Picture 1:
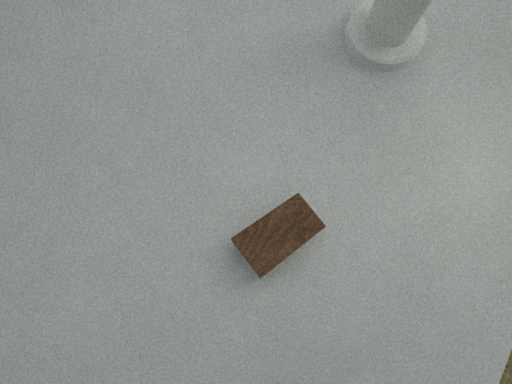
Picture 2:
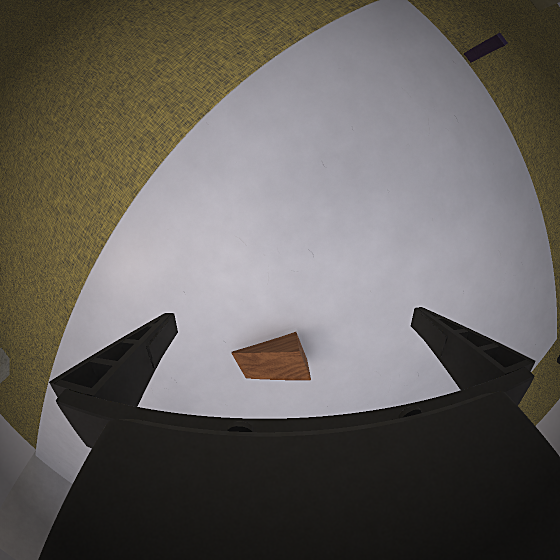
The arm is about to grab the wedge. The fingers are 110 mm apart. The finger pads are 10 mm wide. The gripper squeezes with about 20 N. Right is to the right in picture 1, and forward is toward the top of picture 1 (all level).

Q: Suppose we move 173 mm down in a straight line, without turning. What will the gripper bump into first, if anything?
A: The table
